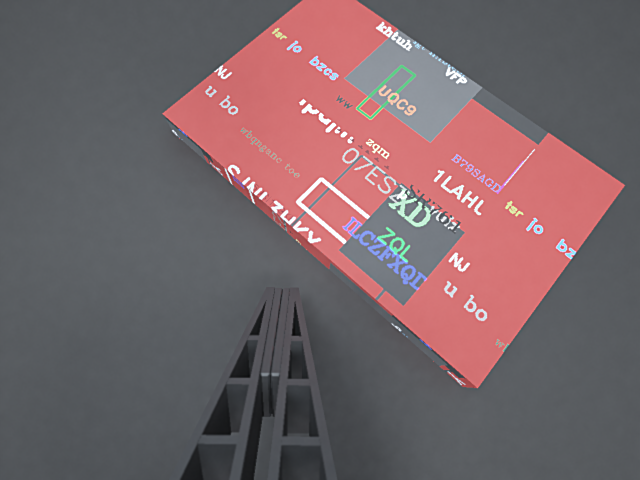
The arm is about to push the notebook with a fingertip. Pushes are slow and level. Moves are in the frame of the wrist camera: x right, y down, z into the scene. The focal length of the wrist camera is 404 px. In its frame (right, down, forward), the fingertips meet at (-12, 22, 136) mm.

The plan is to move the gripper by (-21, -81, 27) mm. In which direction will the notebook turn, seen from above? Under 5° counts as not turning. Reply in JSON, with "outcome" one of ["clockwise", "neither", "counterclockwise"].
{"outcome": "clockwise"}
